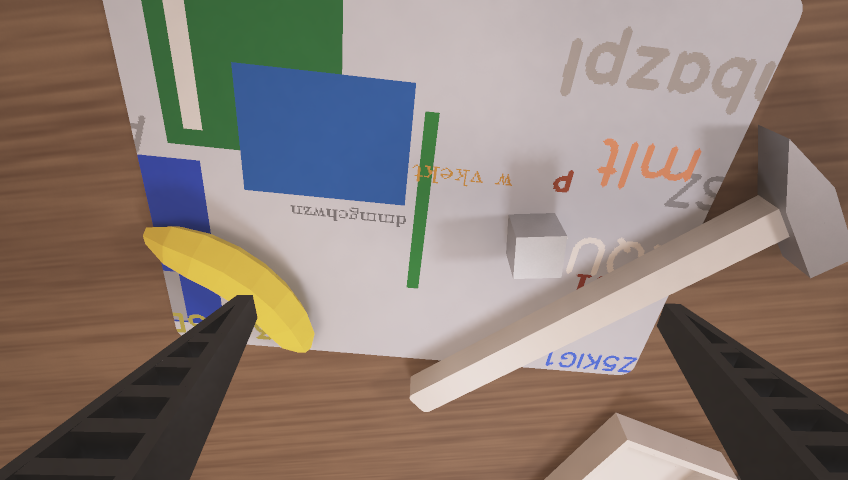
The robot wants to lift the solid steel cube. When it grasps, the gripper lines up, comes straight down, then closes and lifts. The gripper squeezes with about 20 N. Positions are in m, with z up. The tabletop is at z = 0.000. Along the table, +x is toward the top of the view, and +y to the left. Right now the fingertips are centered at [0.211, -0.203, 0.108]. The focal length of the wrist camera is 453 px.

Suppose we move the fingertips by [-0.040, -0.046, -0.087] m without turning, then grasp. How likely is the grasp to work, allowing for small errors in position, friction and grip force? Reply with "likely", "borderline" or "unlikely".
borderline

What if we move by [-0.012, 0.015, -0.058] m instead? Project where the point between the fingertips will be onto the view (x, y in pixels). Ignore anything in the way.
[408, 238]

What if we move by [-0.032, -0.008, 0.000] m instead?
[481, 395]
